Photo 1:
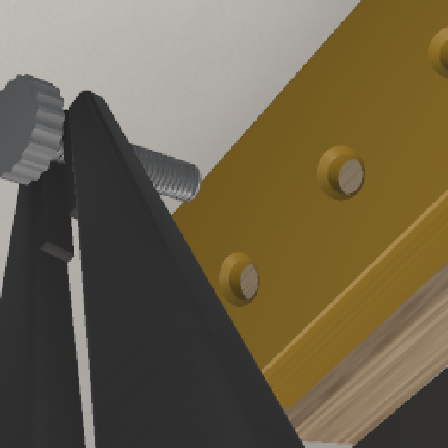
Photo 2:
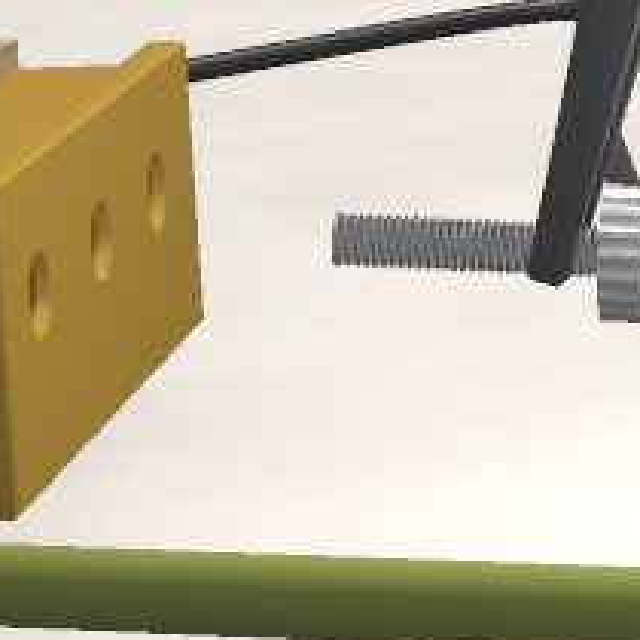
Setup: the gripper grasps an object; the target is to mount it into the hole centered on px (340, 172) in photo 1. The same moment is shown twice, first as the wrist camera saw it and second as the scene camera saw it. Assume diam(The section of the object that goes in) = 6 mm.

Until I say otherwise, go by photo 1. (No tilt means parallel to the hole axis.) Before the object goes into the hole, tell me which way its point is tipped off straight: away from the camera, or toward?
Toward
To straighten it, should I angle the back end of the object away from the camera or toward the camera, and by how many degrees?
Toward the camera, 5 degrees
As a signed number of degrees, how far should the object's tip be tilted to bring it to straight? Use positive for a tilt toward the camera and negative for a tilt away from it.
-5°
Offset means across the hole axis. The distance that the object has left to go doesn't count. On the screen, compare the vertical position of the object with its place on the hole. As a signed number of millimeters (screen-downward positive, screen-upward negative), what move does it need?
-8.8 mm
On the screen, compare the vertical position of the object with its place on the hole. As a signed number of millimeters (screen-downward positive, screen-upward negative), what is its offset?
+8.8 mm
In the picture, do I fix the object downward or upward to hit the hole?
Fix it upward in the picture.
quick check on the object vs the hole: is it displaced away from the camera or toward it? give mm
away from the camera, 9.5 mm
